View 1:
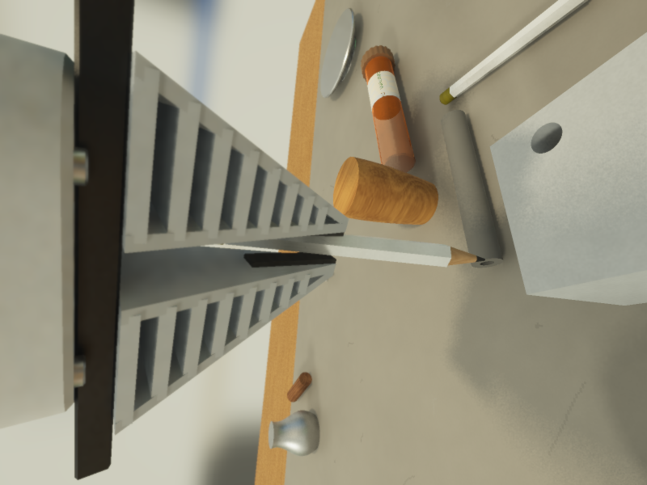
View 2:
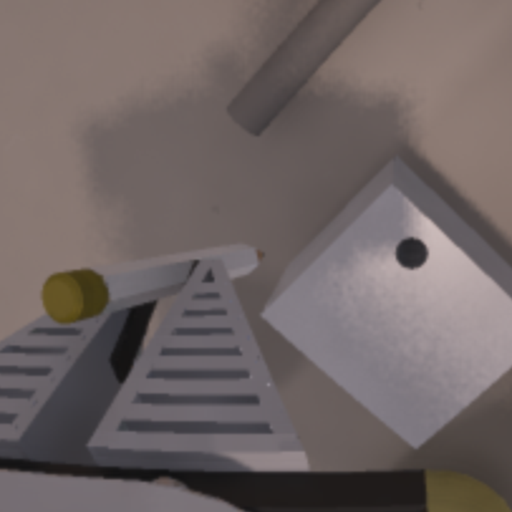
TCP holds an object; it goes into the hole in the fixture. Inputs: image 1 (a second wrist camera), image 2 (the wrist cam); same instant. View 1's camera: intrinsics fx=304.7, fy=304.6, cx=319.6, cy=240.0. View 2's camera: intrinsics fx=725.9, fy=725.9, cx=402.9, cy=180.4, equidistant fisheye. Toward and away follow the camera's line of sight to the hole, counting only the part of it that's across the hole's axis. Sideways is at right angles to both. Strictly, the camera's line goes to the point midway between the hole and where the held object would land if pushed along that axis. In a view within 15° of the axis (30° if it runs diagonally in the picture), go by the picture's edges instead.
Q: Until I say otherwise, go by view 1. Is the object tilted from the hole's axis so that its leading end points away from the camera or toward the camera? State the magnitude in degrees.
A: toward, 13°

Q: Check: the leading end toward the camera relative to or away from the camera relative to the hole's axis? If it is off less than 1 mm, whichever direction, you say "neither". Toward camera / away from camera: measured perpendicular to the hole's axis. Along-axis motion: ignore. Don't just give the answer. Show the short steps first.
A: View 1: leading end at x=484, y=259, hole at x=545, y=138
View 2: leading end at x=263, y=254, hole at x=411, y=253
Let g be the gap along the axis, d the offset away from view 1's camera, and s the offset downward in view 1
s ≈ 37.5 mm
In view 1 it looks -4.9 mm out along the axis: 0.65 g + 0.73 d - 0.2 s = -4.9
In view 2 it looks 1.4 mm out along the axis: 0.29 g - 0.95 d + 0.12 s = 1.4
Solving: g = 0.2 mm, d = 3.3 mm
Answer: away

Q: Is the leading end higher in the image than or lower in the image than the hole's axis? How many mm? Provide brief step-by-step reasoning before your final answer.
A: Leading end at x=484, y=259, hole at x=545, y=138
Gap along the axis ≈ 0.2 mm
Pushed straight in, it lands at x=484, y=259
Its miss has a component of 133.4 px down in the image
Scale that way ≈ 3.55 px/mm
Offset = 133.4 / 3.55 = 37.6 mm
Answer: lower, 37.6 mm

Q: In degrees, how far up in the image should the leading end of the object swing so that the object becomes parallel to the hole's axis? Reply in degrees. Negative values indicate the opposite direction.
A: -6
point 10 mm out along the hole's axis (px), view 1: x=519, y=128
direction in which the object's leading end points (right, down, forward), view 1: [0.99, 0.11, 0.09]
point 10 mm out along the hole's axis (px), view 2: x=411, y=265
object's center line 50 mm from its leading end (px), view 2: x=175, y=274
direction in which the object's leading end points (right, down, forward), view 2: [0.15, 0.02, 0.99]
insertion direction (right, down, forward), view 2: [0.02, -0.19, 0.98]
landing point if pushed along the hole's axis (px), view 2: x=263, y=254

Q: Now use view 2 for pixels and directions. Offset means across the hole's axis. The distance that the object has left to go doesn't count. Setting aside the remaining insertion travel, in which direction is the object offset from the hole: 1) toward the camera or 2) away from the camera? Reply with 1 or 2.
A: 2

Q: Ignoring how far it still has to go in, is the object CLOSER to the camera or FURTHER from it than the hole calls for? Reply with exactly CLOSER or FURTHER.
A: FURTHER

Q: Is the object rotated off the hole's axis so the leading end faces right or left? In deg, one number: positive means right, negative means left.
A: +11

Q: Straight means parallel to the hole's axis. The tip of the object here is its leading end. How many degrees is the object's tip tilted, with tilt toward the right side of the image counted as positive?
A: 11°
